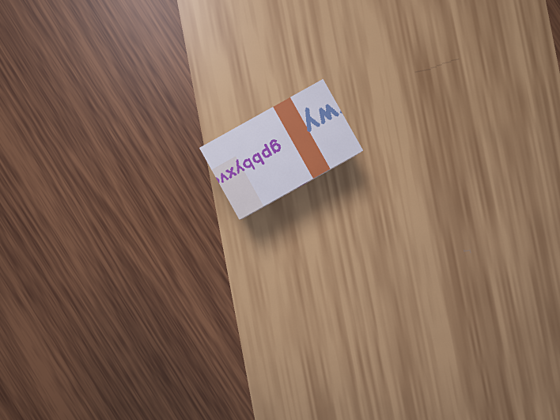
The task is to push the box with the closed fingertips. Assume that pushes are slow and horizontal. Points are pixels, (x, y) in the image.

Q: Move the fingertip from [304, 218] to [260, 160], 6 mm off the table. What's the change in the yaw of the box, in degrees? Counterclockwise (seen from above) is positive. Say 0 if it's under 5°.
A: -25
